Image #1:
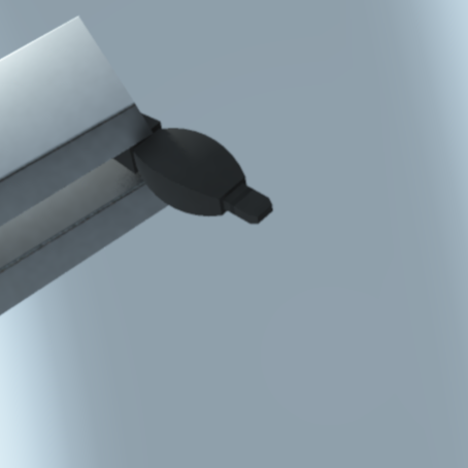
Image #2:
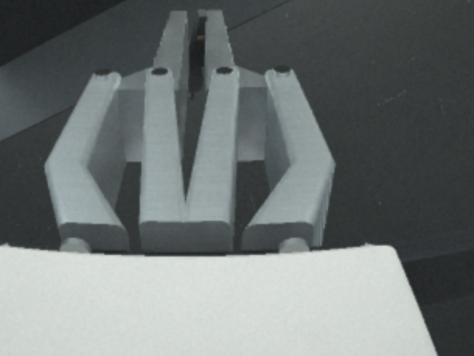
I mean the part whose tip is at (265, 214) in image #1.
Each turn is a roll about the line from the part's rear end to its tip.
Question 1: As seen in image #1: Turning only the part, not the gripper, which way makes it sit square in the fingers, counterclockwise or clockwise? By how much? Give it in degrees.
counterclockwise, 12°
